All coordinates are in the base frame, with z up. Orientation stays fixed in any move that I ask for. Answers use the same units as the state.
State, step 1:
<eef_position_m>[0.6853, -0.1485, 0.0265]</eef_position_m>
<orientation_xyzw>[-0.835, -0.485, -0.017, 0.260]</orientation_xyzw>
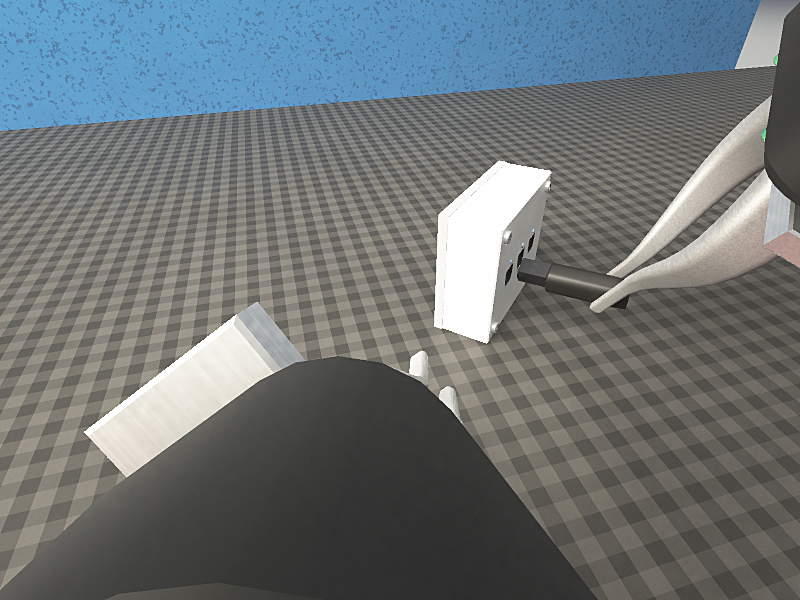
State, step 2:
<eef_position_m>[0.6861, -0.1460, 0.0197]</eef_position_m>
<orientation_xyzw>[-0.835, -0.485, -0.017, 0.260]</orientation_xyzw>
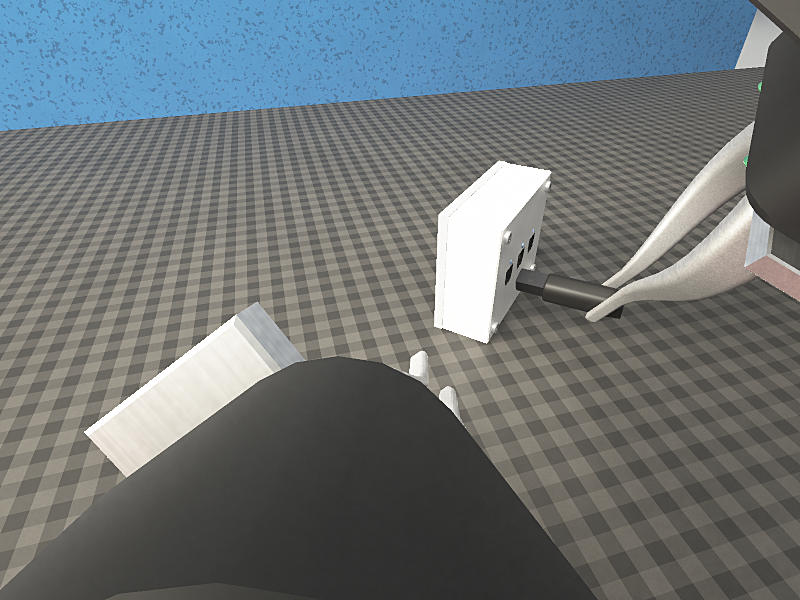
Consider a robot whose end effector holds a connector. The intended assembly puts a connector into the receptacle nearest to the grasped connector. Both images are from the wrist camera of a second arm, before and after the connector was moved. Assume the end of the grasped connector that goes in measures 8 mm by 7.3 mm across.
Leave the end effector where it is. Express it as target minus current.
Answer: [0.0000, 0.0000, 0.0000]
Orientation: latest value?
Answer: [-0.835, -0.485, -0.017, 0.260]
